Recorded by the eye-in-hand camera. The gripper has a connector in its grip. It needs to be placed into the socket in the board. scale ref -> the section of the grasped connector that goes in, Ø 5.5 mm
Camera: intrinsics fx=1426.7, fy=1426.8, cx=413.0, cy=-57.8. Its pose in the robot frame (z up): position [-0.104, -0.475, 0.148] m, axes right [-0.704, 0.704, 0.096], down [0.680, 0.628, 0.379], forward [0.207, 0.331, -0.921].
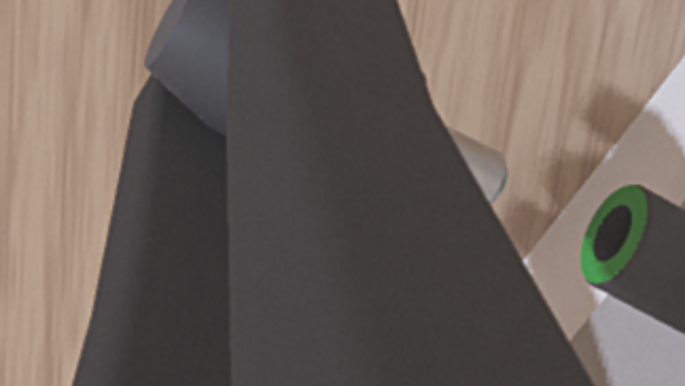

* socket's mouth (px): (612,233)
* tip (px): (495,184)
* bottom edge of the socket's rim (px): (598,261)
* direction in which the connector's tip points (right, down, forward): [0.84, 0.45, 0.28]
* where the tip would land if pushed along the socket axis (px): (622,253)
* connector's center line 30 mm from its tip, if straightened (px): (198,25)

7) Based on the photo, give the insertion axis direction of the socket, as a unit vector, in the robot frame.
[-0.19, 0.98, 0.00]

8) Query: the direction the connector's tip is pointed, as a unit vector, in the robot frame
[-0.23, 0.97, -0.01]

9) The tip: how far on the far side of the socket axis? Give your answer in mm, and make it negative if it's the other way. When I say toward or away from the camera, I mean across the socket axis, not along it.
-3

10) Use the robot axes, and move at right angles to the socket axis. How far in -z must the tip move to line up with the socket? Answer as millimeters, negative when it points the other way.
3

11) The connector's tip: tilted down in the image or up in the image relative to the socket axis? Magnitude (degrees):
up, 2°

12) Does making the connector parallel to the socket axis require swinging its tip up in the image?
no

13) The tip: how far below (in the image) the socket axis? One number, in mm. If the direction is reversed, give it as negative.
1

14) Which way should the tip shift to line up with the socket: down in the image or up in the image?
up
